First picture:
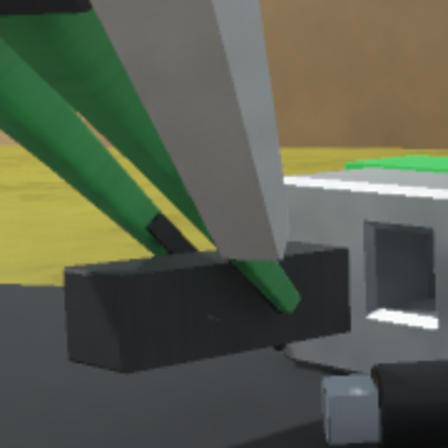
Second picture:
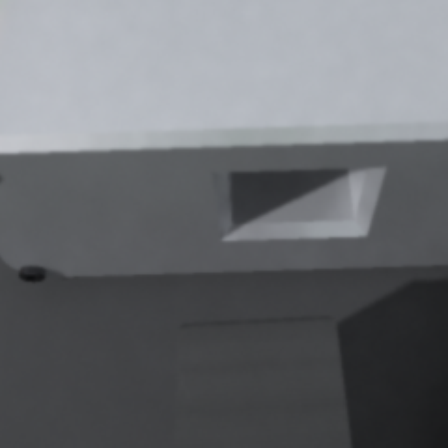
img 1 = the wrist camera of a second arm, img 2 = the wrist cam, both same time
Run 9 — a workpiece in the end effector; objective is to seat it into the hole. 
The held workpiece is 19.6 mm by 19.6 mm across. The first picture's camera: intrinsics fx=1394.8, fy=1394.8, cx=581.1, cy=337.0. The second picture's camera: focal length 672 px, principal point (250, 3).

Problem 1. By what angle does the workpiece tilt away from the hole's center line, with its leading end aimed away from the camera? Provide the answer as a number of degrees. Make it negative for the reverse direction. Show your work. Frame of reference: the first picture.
If it were straight, the workpiece would be seen about 50° from end-on
It's seen about 49° from end-on
Its tail end leans 50 - 49 = 1° towards the camera, so its leading end points away from the camera
=> 1
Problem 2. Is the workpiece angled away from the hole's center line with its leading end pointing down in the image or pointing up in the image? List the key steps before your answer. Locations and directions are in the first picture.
Leading end at (323, 285)
50 mm back along its center line: (141, 312)
If it were straight, that would be at (139, 319)
The difference has a component of 6.5 px up in the image
At about 4.83 px/mm, that's 6.5 / 4.83 = 1.3 mm
Its tail end leans asin(1.3 / 50) = 1° that way, so its leading end points down in the image
=> down
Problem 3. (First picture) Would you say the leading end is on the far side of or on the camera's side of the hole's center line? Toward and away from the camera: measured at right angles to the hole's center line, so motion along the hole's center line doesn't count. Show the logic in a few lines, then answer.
The first picture: leading end at (323, 285), hole at (399, 273)
The second picture: leading end at (257, 341), hole at (296, 207)
Let g be the gap along the axis, d the offset away from the first picture's camera, and s the offset downward in the first picture
s ≈ -0.6 mm
In the first picture it looks 17.9 mm out along the axis: 0.73 g + 0.68 d = 17.9
In the second picture it looks -6.5 mm across the axis (right is positive): -0.99 d + 0.16 s = -6.5
Solving: g = 18.5 mm, d = 6.5 mm
=> far side
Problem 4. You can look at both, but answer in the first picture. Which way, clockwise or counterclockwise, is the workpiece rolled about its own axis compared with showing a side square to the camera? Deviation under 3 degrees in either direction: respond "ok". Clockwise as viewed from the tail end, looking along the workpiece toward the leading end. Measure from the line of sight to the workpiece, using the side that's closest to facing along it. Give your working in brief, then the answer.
Across its leading end, its midline runs from (322, 247) to (324, 323)
Square to the camera, that would run from (316, 247) to (329, 323)
So it's rolled about 11° clockwise
=> clockwise
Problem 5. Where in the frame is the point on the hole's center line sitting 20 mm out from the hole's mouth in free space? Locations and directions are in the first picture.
(336, 285)
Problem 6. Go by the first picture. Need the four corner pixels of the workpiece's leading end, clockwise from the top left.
(296, 244), (349, 250), (350, 327), (298, 319)
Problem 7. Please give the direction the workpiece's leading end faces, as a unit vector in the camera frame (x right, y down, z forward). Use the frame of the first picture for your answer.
[0.61, -0.14, 0.78]
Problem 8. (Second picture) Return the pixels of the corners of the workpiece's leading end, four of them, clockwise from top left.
(184, 322), (328, 315), (320, 357), (196, 364)
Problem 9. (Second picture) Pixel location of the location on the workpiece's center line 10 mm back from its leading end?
(261, 427)
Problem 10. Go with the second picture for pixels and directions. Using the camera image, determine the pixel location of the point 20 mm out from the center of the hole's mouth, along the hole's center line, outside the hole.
(306, 350)
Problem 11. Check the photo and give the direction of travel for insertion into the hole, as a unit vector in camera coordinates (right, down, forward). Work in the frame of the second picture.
[-0.02, -0.75, 0.66]
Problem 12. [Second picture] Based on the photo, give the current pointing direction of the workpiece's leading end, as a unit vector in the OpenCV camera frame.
[-0.04, -0.73, 0.68]
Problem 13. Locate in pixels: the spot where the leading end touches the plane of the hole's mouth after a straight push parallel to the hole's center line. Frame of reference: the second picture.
(254, 211)
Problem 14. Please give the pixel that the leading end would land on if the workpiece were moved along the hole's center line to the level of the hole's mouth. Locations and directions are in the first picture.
(380, 274)
